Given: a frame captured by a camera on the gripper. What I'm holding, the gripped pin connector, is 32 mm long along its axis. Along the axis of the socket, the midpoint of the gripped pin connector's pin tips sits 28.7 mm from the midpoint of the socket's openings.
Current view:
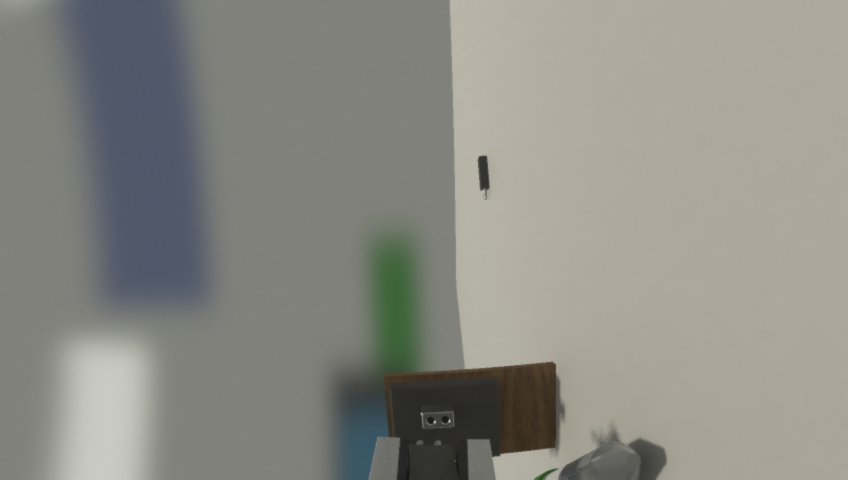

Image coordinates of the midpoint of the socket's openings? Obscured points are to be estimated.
(438, 420)
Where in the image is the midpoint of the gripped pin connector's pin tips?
(429, 443)
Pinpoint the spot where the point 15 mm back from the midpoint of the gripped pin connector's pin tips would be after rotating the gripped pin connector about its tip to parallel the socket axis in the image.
(428, 466)
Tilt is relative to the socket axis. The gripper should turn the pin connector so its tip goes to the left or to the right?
So the tip goes to the right.
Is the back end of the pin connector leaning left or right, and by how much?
Right, 3°
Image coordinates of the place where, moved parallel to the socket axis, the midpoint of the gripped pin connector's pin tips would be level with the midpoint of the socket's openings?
(429, 411)
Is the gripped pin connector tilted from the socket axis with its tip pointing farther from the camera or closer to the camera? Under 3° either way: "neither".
neither
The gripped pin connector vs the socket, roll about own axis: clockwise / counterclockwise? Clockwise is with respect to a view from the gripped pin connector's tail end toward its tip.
clockwise
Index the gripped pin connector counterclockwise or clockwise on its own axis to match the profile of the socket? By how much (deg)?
5° counterclockwise
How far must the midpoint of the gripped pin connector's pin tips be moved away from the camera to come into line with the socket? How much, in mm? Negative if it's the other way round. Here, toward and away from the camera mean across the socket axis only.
3.6
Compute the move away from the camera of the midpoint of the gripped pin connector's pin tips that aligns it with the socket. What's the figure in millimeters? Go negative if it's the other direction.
3.6
